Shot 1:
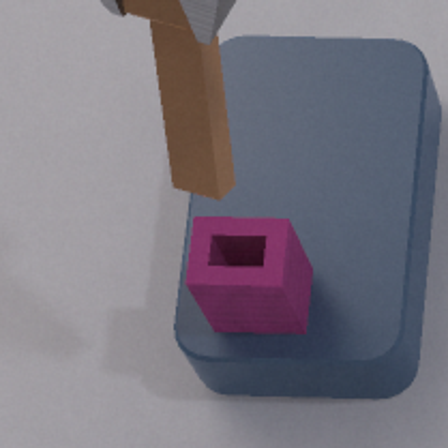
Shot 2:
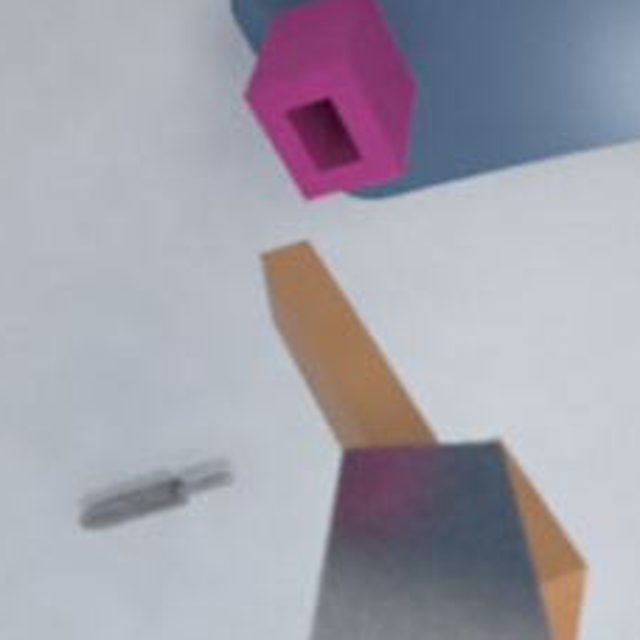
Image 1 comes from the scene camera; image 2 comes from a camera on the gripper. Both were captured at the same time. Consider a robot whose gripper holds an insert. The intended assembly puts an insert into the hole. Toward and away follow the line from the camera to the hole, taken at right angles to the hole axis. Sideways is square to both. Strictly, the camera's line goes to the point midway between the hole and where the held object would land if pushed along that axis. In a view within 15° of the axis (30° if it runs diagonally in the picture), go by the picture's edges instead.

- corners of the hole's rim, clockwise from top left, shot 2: (283, 111), (330, 96), (364, 160), (319, 173)
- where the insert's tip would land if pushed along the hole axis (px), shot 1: (239, 252)
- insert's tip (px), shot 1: (204, 187)
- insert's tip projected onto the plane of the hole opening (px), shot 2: (323, 139)
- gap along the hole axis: 27.4 mm
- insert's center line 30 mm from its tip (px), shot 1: (185, 44)
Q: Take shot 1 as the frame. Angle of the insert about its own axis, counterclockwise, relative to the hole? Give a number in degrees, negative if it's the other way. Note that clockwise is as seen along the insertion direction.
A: -19
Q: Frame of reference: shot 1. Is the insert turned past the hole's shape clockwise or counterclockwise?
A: clockwise
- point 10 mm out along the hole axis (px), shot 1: (224, 227)
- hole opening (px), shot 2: (324, 135)
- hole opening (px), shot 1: (237, 251)
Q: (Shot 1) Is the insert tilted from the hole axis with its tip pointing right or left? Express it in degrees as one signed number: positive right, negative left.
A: -18
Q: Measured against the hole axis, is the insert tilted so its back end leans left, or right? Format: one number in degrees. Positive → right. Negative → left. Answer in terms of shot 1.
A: 18
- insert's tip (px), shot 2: (289, 280)
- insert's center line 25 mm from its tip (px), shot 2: (371, 420)
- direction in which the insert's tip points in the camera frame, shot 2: [-0.38, -0.69, 0.61]
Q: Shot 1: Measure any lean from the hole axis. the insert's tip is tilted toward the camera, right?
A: yes
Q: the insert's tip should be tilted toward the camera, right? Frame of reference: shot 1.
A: no
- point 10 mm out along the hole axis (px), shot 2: (312, 181)
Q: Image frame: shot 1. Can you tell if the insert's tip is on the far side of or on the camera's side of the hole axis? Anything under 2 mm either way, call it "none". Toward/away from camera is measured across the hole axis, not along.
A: none
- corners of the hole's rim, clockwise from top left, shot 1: (211, 234), (266, 236), (263, 267), (207, 265)
